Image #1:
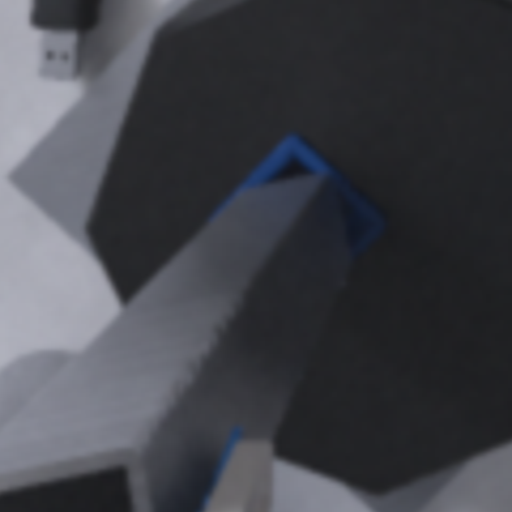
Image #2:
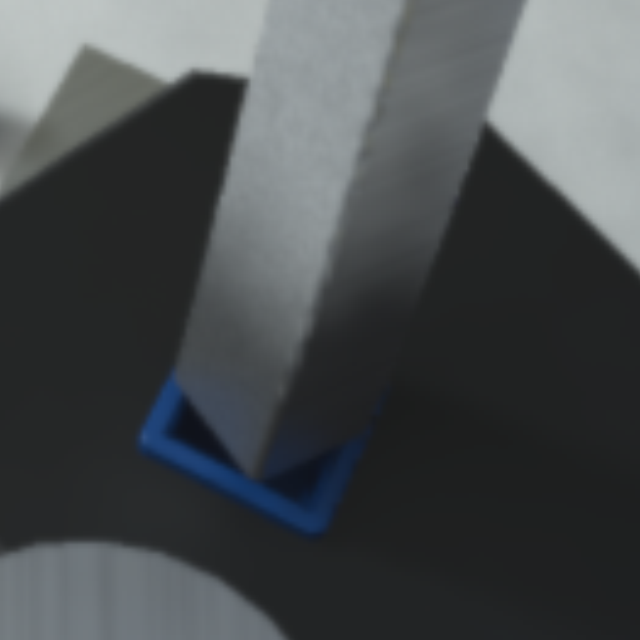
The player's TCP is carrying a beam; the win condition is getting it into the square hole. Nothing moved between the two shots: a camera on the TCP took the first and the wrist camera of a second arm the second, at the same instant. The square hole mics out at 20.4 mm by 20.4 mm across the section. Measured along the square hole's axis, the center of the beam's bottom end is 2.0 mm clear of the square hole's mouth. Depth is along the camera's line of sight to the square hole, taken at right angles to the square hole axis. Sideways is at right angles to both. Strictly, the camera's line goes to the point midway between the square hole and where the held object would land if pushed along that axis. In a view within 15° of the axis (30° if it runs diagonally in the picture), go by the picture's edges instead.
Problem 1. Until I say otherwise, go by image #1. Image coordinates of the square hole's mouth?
[297, 225]

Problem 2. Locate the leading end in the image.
[294, 229]

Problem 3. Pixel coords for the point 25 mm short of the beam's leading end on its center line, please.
[270, 264]

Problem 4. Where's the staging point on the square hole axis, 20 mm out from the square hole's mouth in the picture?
[278, 269]

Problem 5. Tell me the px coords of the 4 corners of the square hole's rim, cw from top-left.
[293, 157], [367, 224], [300, 293], [227, 227]

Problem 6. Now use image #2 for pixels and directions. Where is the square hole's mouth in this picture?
[268, 409]

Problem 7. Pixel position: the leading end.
[271, 401]

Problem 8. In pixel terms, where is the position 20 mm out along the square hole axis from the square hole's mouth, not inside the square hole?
[309, 332]

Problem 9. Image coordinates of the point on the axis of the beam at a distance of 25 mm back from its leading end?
[312, 277]

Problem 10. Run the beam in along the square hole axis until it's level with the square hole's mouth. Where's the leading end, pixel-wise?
[268, 408]

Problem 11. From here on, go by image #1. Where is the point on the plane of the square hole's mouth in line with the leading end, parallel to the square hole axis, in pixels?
[296, 225]

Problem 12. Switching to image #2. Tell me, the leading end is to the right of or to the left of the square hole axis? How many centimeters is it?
0.0 cm

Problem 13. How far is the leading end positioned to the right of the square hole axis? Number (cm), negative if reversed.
0.0

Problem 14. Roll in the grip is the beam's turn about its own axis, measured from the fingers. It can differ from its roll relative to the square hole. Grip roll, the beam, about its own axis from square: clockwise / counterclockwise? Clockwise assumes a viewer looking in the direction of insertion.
counterclockwise

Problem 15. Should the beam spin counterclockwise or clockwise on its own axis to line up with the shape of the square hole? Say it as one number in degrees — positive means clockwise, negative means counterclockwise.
-34

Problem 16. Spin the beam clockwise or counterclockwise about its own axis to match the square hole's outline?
counterclockwise

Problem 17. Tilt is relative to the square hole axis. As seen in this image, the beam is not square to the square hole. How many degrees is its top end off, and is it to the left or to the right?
6 degrees, to the left

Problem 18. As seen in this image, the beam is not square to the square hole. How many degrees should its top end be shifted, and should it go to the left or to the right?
6 degrees, to the right

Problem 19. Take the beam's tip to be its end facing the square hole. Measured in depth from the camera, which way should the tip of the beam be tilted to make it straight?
Away from the camera

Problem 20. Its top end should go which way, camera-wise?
Toward the camera.

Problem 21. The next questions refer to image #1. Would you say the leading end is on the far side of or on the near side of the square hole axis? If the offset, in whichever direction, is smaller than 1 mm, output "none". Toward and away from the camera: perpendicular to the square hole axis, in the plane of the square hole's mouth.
none
